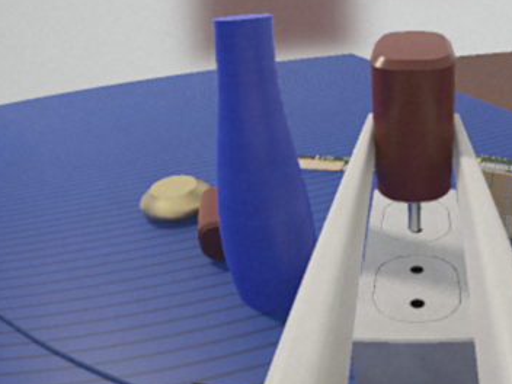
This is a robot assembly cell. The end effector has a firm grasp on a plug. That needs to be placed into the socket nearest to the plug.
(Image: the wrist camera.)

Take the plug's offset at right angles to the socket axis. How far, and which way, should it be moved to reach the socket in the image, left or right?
1.0 mm right
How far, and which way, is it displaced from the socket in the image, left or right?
1.0 mm left
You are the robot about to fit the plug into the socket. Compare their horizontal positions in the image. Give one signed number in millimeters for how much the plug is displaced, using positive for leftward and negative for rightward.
+1.0 mm
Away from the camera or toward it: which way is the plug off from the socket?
away
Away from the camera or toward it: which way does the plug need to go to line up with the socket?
toward
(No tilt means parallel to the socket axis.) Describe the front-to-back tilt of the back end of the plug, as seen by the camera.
Leaning toward the camera
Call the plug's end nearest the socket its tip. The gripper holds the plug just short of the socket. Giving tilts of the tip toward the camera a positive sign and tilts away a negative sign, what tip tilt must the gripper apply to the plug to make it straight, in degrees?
+8°
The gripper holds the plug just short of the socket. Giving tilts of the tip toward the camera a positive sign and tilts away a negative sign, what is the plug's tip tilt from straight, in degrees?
-8°
